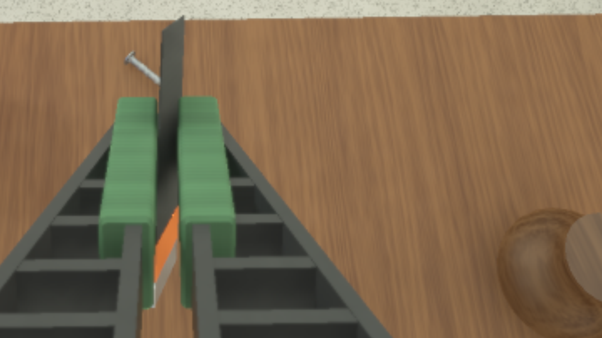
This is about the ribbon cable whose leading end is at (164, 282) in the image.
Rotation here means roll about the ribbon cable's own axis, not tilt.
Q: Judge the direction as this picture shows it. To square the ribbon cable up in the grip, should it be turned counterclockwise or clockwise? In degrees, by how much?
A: 12.2° counterclockwise
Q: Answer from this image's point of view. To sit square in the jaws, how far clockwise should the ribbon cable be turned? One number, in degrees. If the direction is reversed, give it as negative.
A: -12.2
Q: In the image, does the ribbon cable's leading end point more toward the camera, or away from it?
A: Away
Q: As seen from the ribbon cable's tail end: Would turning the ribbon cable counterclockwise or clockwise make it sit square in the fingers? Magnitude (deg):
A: 12.2° counterclockwise
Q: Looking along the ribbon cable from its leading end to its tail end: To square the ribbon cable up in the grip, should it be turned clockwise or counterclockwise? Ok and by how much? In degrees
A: 12.2° clockwise
